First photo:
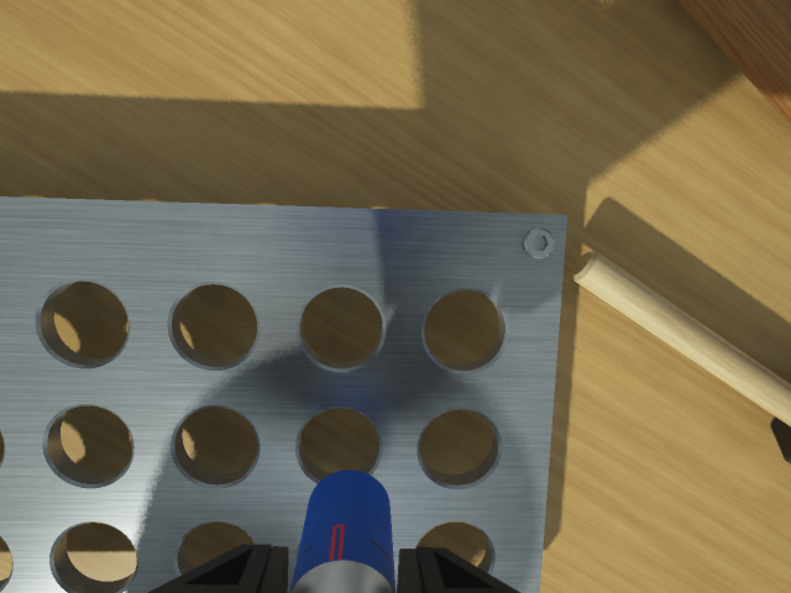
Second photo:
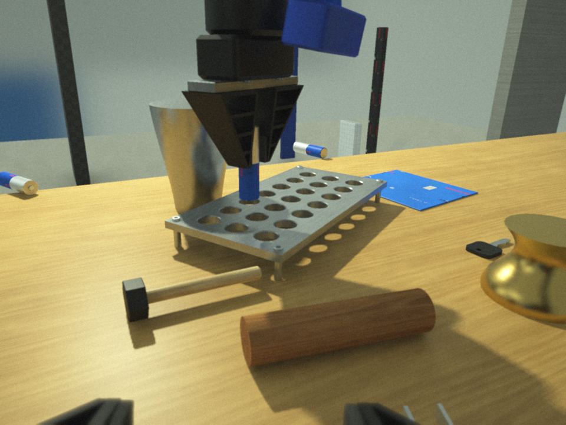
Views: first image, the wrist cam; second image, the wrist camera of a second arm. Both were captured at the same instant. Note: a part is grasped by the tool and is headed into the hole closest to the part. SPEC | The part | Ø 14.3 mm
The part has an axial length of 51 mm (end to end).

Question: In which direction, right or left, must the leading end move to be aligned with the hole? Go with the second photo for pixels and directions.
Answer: right
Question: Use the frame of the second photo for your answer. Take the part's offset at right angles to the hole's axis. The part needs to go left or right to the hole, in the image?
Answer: Right
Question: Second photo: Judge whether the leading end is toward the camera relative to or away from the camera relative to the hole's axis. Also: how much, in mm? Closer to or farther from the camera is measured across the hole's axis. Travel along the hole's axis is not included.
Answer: away, 0.9 mm
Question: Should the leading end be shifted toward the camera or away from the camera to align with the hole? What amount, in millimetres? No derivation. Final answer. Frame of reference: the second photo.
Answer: toward, 0.9 mm
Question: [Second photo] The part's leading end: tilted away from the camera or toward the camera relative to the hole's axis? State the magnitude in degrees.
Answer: toward, 1°
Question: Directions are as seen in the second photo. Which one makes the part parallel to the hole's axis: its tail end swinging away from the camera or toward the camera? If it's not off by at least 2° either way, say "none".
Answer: none
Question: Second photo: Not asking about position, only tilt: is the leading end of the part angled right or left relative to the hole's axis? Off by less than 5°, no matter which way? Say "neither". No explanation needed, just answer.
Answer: neither
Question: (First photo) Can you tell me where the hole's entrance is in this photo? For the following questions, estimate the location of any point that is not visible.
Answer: [339, 448]
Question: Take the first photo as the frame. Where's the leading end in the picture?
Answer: [349, 507]
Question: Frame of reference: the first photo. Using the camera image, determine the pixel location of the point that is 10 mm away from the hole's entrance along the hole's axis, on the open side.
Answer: [337, 470]
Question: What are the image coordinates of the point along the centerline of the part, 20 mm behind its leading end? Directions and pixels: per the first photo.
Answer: [344, 581]
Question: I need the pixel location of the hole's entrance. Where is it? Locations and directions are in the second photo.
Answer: [256, 216]
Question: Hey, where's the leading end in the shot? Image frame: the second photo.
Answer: [249, 197]
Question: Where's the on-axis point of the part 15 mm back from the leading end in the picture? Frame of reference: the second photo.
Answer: [249, 177]
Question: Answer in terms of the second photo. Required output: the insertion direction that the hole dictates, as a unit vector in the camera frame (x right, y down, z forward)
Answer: [-0.02, 0.94, 0.35]
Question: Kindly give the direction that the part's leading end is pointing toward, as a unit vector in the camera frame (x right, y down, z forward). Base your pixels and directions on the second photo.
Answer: [-0.01, 0.94, 0.34]
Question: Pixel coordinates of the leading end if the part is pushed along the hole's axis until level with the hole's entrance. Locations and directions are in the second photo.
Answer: [249, 216]
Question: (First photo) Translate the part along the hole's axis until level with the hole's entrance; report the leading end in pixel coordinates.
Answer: [350, 471]
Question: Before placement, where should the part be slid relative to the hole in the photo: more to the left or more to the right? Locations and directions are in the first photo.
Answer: It should be slid more to the left.
